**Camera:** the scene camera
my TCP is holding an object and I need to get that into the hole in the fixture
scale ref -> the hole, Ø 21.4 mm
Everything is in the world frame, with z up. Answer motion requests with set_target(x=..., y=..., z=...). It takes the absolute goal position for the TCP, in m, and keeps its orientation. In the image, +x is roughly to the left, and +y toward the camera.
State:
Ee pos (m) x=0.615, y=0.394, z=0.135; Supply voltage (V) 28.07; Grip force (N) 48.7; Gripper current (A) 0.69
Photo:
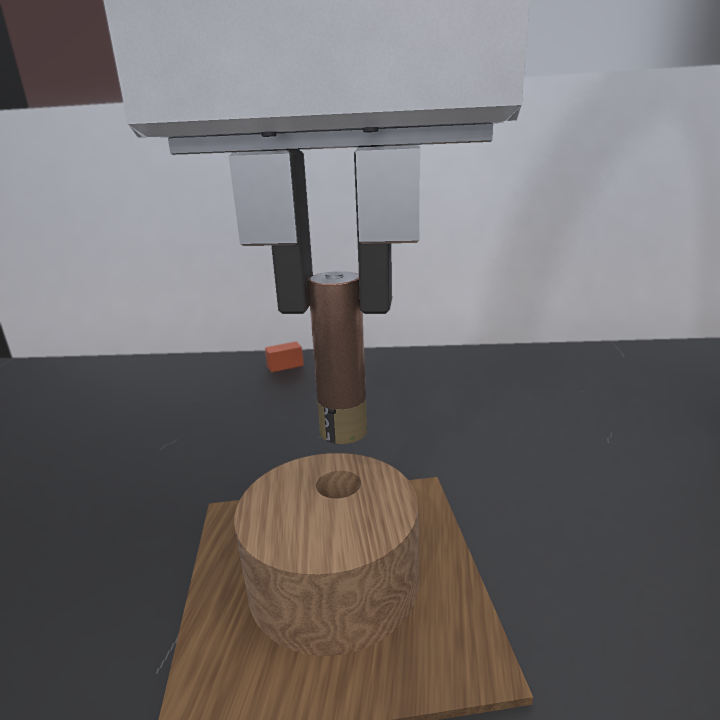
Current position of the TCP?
x=0.615, y=0.394, z=0.135

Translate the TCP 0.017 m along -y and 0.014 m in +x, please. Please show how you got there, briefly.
Now at x=0.615, y=0.394, z=0.135
Move by x=0.014, y=-0.017, z=0.000
x: 0.615 + 0.014 = 0.629
y: 0.394 - 0.017 = 0.377
z: 0.135 + 0.000 = 0.135
=> set_target(x=0.629, y=0.377, z=0.135)
